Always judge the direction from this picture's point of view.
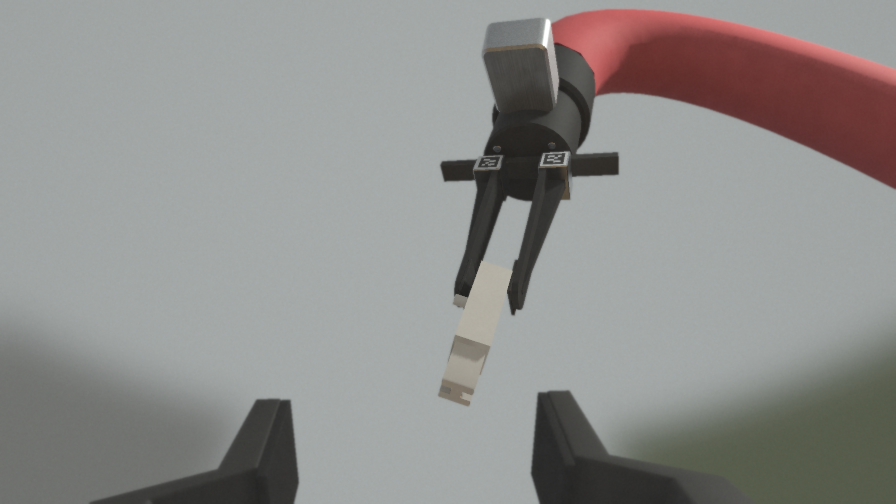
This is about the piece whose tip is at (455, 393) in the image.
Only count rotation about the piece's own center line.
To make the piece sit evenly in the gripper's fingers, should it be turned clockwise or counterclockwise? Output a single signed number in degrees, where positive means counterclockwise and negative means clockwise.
21.5
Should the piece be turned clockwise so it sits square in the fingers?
no
